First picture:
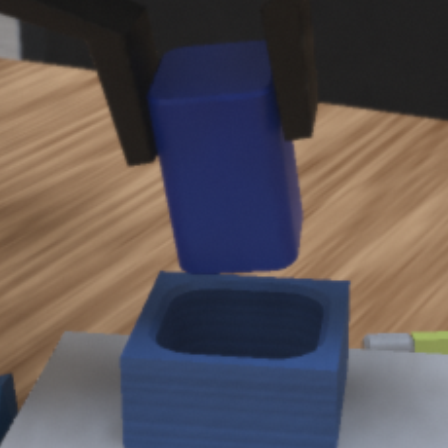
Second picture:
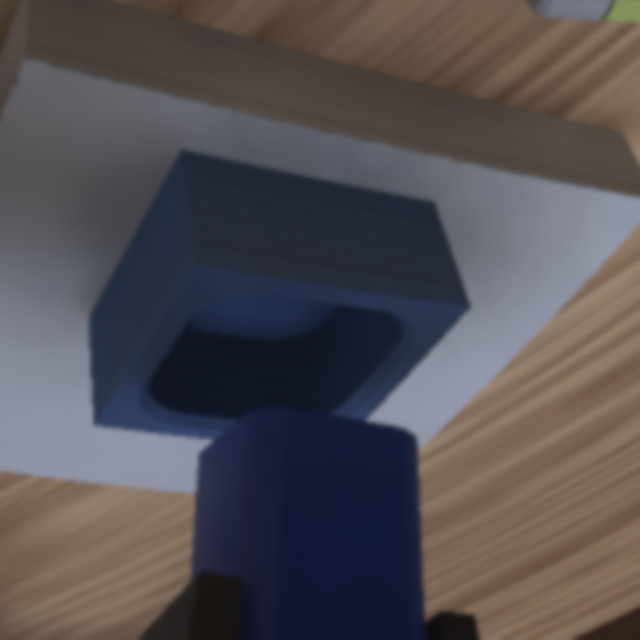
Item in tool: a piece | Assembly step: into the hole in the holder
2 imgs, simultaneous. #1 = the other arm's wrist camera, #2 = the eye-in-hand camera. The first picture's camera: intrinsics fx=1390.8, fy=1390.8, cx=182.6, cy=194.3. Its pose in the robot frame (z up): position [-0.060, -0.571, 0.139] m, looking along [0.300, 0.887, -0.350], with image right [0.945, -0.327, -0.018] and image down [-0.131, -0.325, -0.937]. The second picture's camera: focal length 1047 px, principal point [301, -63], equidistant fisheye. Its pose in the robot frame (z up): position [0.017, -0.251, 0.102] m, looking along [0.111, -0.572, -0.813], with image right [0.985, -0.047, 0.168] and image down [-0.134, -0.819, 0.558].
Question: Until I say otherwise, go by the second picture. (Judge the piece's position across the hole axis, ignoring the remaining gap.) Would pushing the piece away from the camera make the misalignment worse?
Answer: No
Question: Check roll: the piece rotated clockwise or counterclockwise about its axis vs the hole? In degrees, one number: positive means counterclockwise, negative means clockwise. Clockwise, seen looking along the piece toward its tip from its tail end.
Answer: 1
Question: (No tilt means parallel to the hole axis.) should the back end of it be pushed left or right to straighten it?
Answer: right
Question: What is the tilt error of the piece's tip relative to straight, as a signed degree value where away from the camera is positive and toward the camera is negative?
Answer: -6°
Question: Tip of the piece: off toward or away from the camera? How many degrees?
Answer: Toward, 6°
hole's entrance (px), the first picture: [241, 316]
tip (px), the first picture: [242, 241]
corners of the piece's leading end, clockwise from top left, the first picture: [195, 216], [301, 209], [293, 269], [181, 276]
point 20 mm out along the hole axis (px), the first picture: [241, 210]
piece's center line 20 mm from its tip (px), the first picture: [226, 142]
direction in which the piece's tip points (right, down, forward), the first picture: [0.16, 0.85, 0.50]
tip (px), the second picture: [305, 444]
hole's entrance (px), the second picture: [276, 373]
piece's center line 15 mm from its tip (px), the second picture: [303, 567]
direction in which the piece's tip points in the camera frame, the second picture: [0.01, -0.66, 0.75]
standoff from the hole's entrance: 12.6 mm
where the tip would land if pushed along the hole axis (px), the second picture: [287, 356]
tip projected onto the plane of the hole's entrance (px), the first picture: [242, 307]
